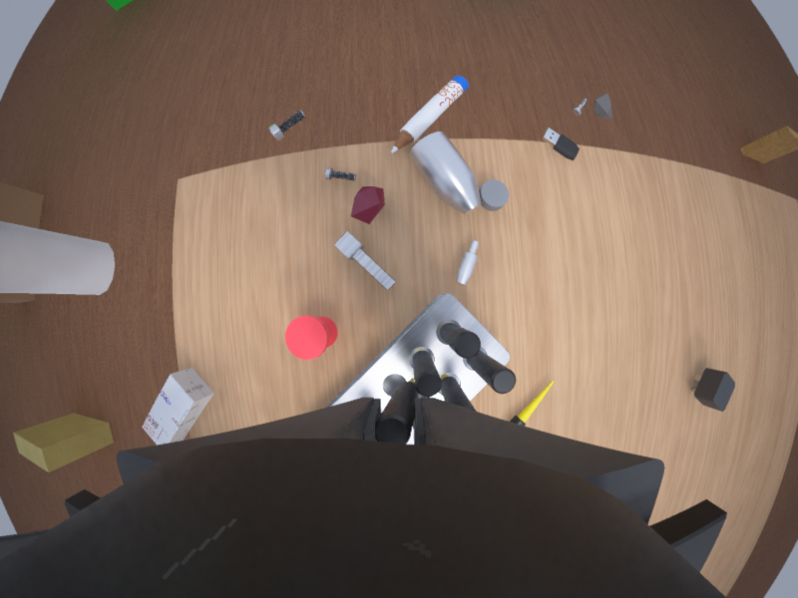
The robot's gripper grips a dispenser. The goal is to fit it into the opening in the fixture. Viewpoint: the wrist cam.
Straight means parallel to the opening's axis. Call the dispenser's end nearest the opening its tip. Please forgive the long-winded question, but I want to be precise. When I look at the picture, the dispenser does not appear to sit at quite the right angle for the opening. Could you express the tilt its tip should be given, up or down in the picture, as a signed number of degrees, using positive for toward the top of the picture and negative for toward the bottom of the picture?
+4°
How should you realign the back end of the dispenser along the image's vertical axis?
Tilt it down
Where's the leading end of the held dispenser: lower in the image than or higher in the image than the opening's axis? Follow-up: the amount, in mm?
4.6 mm higher
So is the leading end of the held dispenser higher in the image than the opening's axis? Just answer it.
yes
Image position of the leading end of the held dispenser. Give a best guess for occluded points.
(412, 379)
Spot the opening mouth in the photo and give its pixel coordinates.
(395, 385)
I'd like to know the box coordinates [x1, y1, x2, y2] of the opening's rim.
[382, 373, 407, 397]
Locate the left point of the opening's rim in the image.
(382, 385)
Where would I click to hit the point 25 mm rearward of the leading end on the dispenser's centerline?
(409, 387)
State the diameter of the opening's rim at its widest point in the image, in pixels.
26
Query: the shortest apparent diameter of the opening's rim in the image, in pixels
24
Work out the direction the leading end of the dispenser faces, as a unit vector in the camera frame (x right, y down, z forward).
[0.10, 0.08, 0.99]
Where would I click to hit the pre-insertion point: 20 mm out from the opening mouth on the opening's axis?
(393, 394)
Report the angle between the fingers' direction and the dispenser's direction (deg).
6
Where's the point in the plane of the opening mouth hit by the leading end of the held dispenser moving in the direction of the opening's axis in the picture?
(412, 378)
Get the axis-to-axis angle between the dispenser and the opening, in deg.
6
